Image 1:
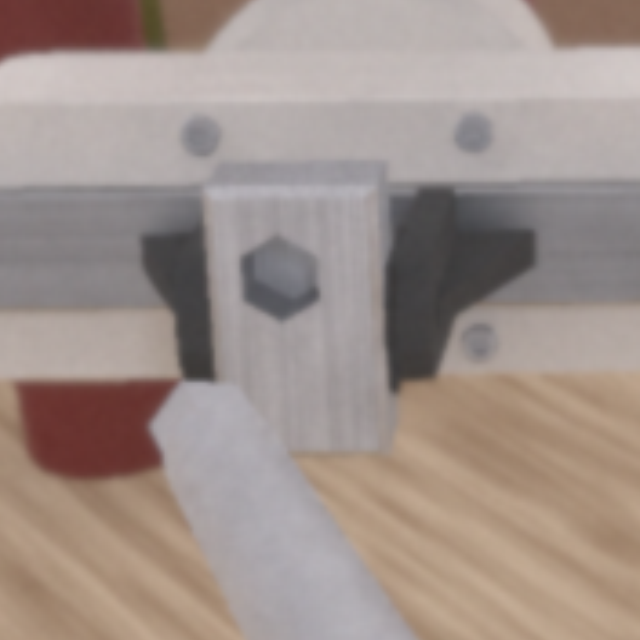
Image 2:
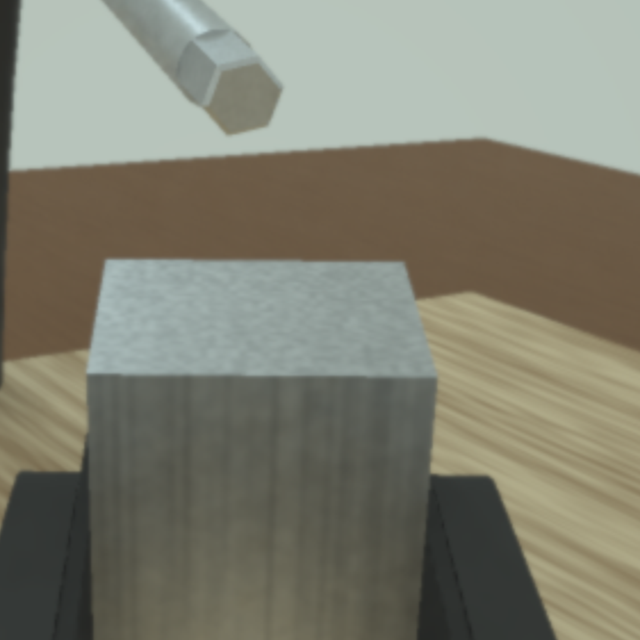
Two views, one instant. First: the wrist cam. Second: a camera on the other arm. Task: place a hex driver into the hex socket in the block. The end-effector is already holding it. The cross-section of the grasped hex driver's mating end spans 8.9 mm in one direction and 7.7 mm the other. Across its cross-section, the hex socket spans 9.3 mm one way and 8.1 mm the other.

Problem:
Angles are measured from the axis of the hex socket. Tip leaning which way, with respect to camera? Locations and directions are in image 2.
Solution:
Away from the camera.

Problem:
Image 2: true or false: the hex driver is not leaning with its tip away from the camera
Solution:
false

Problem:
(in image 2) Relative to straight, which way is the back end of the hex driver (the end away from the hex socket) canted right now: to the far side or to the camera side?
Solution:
Camera side

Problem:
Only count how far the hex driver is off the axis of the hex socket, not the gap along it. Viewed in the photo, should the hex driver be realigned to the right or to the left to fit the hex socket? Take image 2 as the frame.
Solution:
Right

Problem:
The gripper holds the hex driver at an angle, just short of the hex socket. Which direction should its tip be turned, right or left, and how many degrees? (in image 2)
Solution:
Left, 16 degrees

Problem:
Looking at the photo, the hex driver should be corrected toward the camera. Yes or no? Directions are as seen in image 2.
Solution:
No

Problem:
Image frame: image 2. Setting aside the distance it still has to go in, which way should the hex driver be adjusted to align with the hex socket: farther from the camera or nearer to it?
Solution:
Farther
